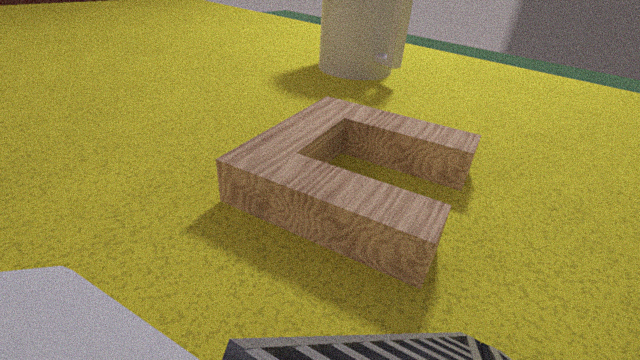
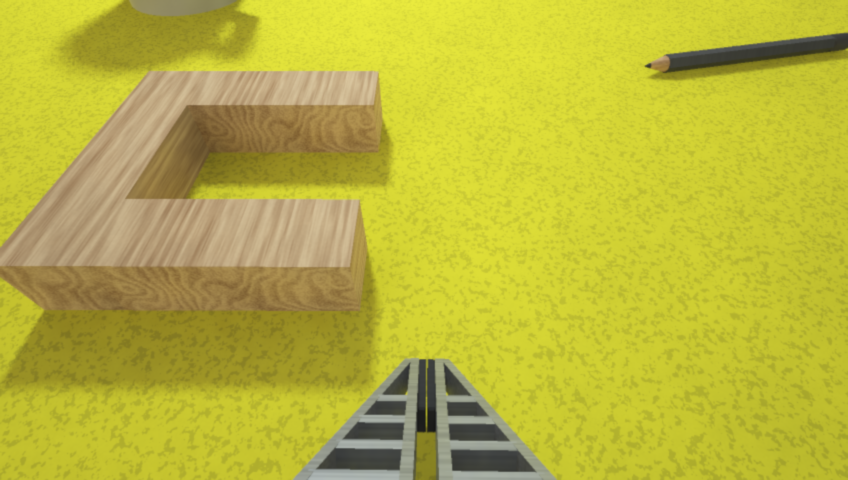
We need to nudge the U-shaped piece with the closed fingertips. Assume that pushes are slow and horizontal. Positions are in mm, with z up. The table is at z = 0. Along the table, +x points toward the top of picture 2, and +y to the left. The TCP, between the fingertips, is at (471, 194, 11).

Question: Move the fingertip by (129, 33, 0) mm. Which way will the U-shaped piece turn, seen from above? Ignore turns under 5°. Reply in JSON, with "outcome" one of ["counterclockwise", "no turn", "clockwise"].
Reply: {"outcome": "counterclockwise"}
